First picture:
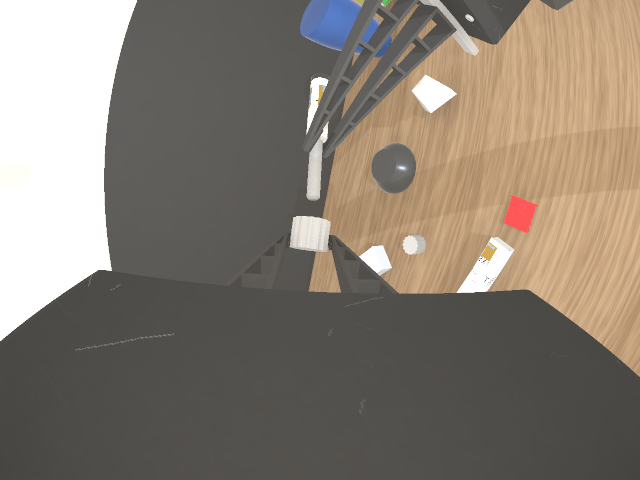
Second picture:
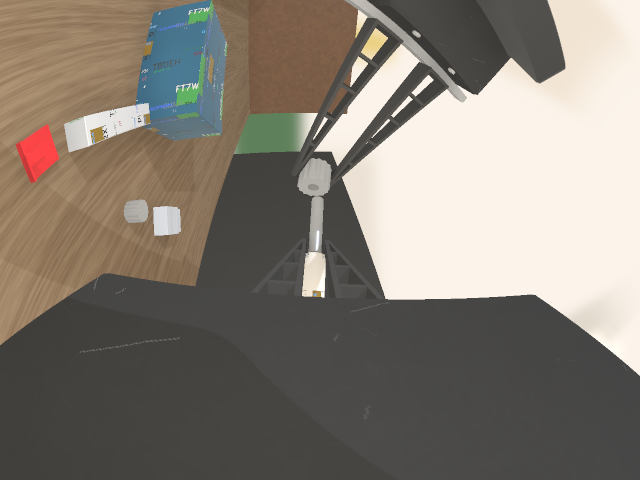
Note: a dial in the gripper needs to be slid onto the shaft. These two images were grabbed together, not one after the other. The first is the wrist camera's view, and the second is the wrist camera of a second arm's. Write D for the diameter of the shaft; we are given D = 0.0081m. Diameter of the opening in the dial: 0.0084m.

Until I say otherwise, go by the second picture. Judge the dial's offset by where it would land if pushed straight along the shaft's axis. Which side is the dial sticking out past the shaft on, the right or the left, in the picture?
left
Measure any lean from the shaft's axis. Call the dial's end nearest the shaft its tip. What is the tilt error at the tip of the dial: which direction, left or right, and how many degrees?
Left, 3°
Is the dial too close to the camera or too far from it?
Too far
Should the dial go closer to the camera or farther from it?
Closer
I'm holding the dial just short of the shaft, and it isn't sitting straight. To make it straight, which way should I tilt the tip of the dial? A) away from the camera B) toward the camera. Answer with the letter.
A
